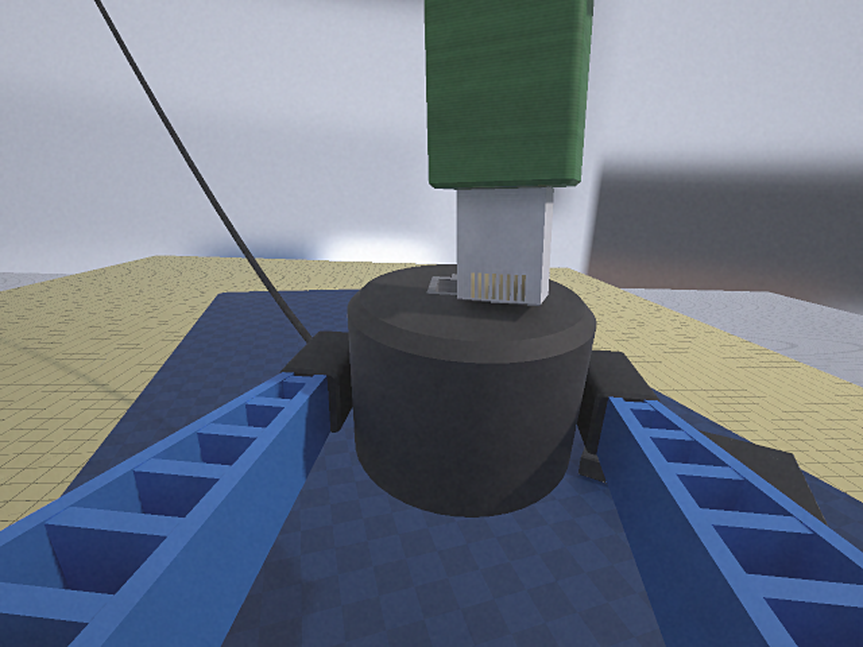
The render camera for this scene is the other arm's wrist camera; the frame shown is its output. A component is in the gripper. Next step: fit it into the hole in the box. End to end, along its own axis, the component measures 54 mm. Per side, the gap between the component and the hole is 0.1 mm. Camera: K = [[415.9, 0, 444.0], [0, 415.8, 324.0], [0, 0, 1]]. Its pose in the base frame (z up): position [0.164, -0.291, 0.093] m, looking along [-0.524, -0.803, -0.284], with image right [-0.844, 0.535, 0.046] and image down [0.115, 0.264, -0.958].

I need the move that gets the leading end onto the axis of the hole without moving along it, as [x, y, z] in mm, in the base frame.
[-1.6, -9.5, 1.1]
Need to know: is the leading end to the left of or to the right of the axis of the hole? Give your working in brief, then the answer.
Leading end at [503, 298], hole at [472, 287]
Gap along the axis ≈ 1.5 mm
Pushed straight in, it lands at [502, 308]
Its miss has a component of 31.1 px to the right
Scale that way ≈ 6.52 px/mm
Offset = 31.1 / 6.52 = 4.8 mm
Answer: Right
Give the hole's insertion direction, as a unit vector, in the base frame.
[-0.07, -0.10, -0.99]
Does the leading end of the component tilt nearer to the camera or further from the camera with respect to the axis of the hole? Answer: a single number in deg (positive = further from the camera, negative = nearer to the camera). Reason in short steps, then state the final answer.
If it were straight, the component would be seen about 71° from end-on
It's seen about 77° from end-on
Its tail end leans 77 - 71 = 6° further from the camera, so its leading end points nearer to the camera
Answer: -6
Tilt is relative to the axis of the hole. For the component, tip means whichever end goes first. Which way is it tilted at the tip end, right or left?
right
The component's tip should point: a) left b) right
a
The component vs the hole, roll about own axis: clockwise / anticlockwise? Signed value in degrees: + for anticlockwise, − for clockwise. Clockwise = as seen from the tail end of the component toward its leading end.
-17
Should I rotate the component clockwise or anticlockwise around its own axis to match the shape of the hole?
Anticlockwise
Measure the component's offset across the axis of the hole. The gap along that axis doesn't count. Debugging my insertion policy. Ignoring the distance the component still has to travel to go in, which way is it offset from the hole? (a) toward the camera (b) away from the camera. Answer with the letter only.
a
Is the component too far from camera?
No
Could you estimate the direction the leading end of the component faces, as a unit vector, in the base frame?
[-0.05, 0.04, -1.00]
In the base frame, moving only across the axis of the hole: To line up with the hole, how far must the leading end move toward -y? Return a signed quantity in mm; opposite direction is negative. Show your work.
Move to the right ≈ -4.8 mm, along [-0.78, 0.63, -0.01]
Move further from the camera ≈ 8.5 mm, along [-0.62, -0.77, 0.12]
y: -4.8 × 0.63 + 8.5 × -0.77 = -9.6 mm
Answer: 9.6
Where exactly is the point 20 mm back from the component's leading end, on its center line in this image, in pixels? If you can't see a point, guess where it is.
[506, 146]
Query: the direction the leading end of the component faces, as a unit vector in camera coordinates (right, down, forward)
[0.02, 0.96, 0.28]
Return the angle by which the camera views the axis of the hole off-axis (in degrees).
72
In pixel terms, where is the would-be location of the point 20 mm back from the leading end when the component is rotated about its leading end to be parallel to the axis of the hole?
[518, 145]
